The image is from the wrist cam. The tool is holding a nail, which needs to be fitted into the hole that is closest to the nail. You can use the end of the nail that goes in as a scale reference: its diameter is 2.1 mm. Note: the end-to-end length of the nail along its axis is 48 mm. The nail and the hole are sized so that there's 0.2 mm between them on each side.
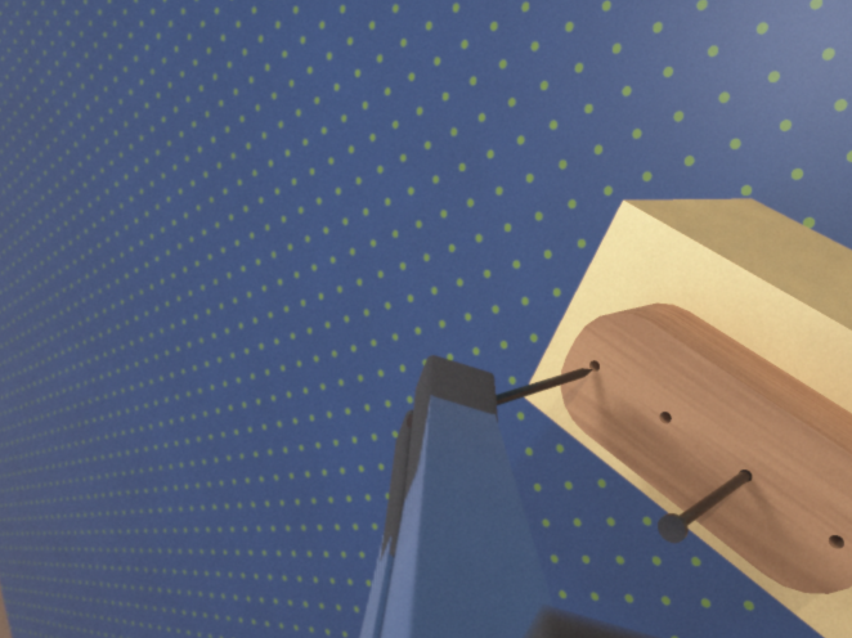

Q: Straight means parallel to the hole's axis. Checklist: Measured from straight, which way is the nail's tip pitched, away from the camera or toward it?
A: The tip is pitched 8° toward the camera.
